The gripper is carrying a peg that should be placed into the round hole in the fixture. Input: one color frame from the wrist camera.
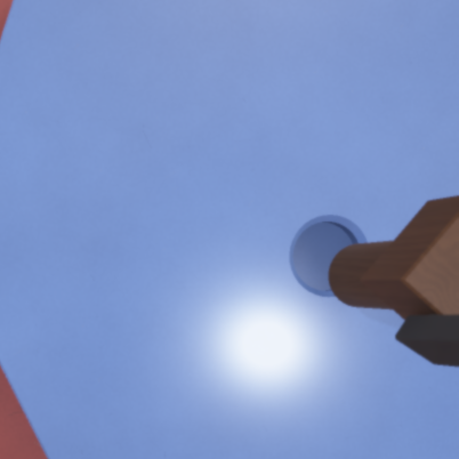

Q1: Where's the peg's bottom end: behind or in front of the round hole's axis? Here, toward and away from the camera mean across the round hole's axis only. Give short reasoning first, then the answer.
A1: Tip at (359, 275), round hole at (329, 256)
Gap along the axis ≈ 10.0 mm
Pushed straight in, it lands at (341, 275)
Its miss has a component of 11.2 px away from the viewer
Scale that way ≈ 3.82 px/mm
Offset = 11.2 / 3.82 = 2.9 mm
Final answer: behind
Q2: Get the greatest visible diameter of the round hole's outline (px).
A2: 70 px
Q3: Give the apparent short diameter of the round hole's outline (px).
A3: 68 px
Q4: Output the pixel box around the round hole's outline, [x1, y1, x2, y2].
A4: [295, 221, 363, 290]
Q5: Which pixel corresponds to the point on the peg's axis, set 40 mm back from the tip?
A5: (453, 274)
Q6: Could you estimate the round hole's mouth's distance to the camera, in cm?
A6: 23.7 cm
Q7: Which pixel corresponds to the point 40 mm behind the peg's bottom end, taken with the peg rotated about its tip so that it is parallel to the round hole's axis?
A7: (453, 274)
